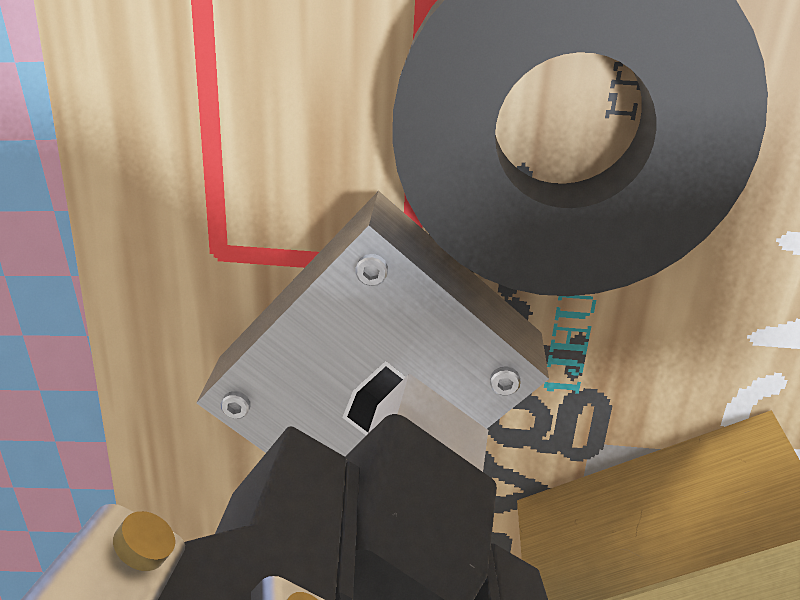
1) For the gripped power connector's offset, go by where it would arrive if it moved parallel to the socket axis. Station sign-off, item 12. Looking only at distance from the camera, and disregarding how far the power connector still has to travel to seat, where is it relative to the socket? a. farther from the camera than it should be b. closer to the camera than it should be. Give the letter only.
b
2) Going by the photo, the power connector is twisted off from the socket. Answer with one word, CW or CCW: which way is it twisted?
CCW
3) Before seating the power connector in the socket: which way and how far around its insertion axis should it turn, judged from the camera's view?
clockwise 5°
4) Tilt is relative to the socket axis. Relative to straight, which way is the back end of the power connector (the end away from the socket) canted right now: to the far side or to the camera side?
Far side
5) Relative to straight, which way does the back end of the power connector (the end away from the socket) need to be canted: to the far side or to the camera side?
Camera side
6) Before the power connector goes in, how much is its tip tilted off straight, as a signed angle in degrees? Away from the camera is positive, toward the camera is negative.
-3°
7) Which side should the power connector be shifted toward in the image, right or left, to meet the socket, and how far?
Left, 5.2 mm
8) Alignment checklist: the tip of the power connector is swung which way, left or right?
right
